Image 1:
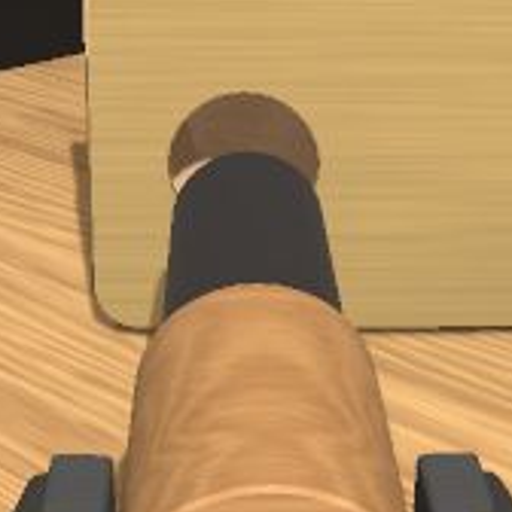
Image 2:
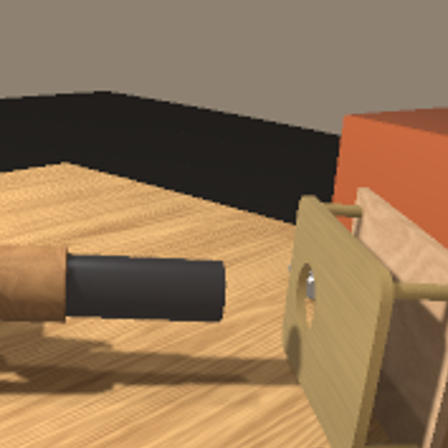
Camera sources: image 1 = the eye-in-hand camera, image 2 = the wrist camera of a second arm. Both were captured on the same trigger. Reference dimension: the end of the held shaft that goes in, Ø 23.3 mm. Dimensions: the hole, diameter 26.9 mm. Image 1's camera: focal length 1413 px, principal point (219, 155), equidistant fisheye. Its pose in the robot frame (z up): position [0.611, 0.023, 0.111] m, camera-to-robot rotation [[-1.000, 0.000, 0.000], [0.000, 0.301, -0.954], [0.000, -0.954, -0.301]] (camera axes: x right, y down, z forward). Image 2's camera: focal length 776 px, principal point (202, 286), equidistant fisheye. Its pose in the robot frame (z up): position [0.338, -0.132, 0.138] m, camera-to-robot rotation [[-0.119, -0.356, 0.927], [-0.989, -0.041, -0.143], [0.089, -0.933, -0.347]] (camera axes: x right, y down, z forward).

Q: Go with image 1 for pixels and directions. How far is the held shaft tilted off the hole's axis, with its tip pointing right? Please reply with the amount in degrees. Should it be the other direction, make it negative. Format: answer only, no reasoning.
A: 0
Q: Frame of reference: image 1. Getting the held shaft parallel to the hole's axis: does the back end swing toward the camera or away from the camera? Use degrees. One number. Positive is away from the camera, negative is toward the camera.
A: 0
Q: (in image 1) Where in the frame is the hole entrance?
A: (243, 165)
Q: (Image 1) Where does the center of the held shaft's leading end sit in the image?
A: (247, 223)
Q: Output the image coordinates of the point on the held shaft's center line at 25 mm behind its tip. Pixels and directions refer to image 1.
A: (250, 286)
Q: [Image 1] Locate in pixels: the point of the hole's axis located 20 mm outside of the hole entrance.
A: (245, 203)
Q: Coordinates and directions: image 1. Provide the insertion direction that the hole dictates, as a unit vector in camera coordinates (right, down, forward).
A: [0.00, -0.30, 0.95]
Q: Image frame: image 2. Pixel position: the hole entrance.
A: (305, 298)
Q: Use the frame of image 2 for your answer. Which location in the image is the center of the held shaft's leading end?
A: (220, 291)
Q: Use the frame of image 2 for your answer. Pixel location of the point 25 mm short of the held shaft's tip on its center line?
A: (153, 288)
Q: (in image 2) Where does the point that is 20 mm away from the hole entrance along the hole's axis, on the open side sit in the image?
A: (254, 296)
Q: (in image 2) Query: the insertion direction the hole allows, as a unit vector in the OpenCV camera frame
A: [0.99, 0.04, 0.14]
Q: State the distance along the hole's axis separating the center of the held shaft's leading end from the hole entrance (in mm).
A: 33
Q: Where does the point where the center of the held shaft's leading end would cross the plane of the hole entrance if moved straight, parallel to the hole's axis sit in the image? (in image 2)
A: (305, 295)
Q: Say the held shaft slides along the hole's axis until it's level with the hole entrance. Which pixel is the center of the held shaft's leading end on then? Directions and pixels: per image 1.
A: (243, 158)
